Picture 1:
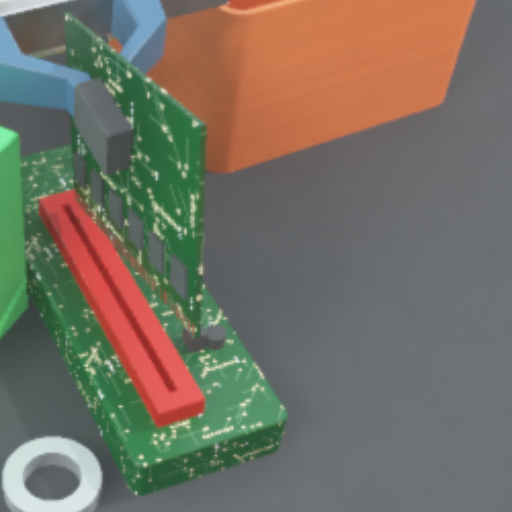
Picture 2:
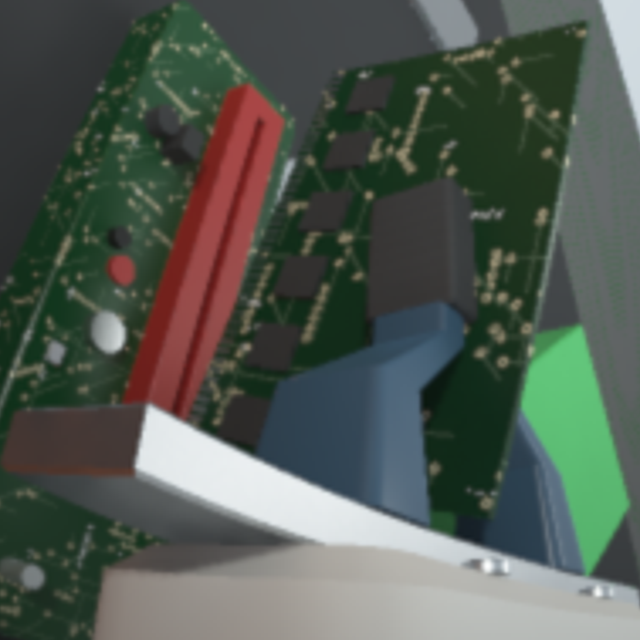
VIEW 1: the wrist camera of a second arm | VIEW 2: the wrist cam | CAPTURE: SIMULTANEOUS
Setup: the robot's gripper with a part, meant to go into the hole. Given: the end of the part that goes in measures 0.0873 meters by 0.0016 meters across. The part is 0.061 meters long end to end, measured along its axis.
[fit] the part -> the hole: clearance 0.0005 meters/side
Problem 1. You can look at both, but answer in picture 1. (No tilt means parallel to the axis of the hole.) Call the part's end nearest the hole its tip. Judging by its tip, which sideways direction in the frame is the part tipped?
Right

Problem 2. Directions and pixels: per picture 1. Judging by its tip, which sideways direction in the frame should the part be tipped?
Left

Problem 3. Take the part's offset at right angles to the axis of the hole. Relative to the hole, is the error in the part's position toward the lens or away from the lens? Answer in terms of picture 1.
Toward the lens

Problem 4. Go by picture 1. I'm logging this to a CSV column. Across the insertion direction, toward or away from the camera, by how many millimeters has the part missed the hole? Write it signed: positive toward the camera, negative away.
2.1

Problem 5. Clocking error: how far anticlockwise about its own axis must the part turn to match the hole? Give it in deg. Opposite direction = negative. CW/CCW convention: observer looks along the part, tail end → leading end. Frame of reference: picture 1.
-1

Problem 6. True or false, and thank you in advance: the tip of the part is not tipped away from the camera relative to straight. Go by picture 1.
True

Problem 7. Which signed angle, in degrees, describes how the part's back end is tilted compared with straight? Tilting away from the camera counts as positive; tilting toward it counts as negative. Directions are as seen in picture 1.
+12°
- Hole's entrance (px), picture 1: [115, 290]
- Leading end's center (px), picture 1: [131, 262]
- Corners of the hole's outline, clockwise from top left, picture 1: [62, 206], [69, 204], [176, 386], [168, 388]
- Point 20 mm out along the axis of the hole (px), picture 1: [117, 242]
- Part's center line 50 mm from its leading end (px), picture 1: [128, 103]
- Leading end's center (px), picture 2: [262, 243]
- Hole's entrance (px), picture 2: [215, 277]
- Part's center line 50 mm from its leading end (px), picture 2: [488, 238]
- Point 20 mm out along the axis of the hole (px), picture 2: [293, 264]
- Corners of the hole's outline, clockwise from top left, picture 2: [258, 120], [264, 127], [167, 473], [157, 468]
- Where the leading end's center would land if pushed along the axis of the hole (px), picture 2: [209, 253]
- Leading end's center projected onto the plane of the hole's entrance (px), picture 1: [129, 295]

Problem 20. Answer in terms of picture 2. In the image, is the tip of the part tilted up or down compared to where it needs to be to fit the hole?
up

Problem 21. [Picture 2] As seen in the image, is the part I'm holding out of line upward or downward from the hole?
upward

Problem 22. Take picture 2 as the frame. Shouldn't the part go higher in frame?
No
